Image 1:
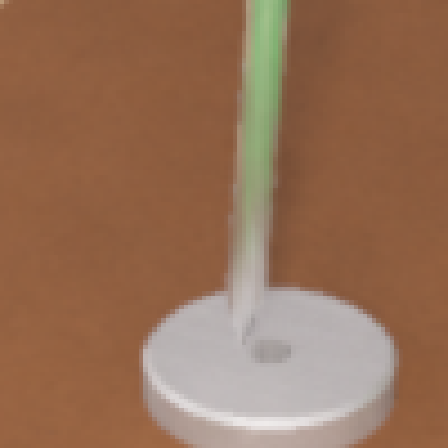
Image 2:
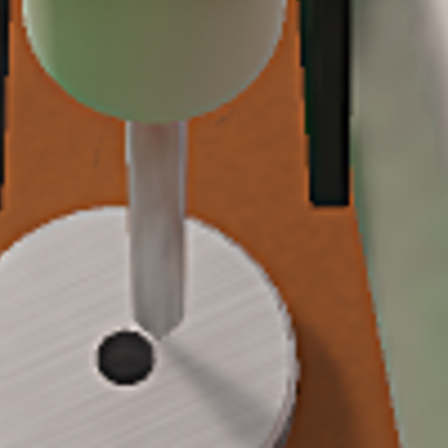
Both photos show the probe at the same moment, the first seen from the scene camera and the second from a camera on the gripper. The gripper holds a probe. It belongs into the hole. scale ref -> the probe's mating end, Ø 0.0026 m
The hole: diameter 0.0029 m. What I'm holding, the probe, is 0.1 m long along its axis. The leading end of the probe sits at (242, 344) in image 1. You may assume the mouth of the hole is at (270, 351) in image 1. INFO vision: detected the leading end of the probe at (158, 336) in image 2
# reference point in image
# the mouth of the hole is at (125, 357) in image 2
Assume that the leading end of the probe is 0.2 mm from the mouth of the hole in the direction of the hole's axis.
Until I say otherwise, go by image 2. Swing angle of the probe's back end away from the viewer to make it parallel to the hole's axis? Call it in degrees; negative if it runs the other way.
5

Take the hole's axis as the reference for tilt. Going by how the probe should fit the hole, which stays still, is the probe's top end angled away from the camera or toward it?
The top end is angled 5 degrees toward the camera.

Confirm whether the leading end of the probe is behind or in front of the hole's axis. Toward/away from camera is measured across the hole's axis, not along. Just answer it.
behind

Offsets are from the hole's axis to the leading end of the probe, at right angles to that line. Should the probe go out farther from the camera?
No

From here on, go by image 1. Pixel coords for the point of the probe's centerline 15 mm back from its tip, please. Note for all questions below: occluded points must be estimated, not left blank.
(257, 143)

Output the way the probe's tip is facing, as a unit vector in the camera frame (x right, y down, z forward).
[-0.07, 0.88, 0.47]

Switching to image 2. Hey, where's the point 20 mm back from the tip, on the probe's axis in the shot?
(156, 183)

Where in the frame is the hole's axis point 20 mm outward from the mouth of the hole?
(120, 174)

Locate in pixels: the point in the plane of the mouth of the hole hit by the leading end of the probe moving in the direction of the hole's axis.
(158, 337)

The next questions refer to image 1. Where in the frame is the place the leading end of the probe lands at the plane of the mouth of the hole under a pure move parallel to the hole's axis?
(242, 346)
